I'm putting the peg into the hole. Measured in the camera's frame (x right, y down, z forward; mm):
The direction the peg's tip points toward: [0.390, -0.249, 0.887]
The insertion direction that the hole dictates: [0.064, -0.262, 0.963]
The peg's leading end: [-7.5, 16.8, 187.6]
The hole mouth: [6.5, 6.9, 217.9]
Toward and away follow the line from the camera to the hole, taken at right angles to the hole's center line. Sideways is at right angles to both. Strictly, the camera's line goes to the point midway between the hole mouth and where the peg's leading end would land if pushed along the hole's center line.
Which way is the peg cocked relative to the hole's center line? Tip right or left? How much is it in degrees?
right, 19°

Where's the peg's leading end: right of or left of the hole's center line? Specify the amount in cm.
left, 1.1 cm

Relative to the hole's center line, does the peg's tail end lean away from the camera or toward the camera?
away

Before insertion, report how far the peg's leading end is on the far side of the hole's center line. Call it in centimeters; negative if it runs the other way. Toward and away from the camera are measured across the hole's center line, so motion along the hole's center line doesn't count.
+0.4
